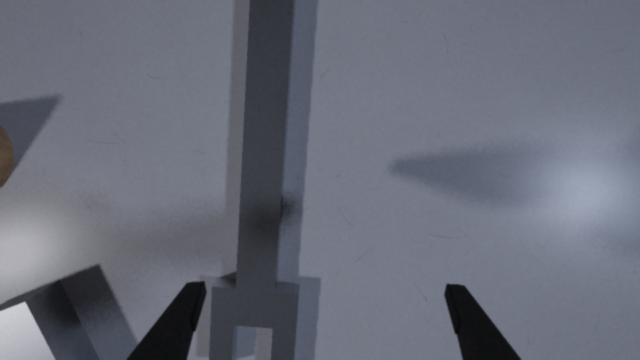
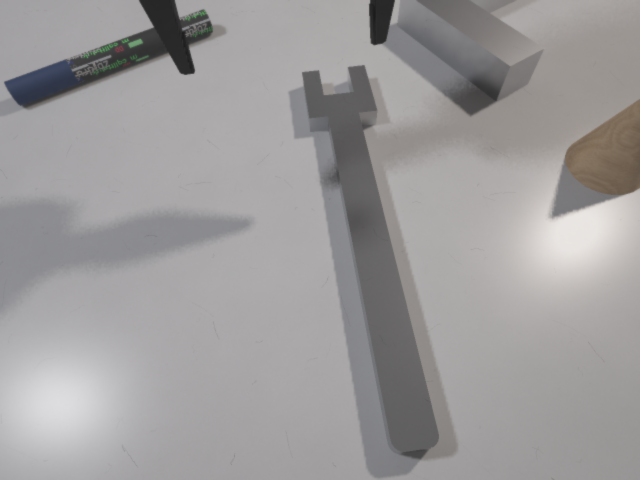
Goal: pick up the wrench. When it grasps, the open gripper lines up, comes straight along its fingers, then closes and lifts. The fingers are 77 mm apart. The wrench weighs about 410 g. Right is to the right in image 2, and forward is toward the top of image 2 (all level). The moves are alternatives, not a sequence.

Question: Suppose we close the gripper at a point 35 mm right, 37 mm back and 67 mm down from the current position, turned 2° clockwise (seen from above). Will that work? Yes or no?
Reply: Yes

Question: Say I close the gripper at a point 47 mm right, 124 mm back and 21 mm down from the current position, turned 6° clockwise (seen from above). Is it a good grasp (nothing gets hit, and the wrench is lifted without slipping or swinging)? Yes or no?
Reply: No

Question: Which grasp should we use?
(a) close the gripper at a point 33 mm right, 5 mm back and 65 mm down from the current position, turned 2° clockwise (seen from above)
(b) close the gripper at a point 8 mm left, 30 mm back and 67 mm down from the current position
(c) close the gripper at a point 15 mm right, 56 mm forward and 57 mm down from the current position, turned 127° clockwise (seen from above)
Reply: (a)

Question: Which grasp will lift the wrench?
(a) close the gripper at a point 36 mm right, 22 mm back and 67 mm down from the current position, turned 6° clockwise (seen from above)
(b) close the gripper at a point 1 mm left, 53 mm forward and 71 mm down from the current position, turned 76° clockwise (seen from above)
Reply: (a)

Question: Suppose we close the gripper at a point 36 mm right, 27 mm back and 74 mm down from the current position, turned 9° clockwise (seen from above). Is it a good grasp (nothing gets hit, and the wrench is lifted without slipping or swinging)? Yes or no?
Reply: No

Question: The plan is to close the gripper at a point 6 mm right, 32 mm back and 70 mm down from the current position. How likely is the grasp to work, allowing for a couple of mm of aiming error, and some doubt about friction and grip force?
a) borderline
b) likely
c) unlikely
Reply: a
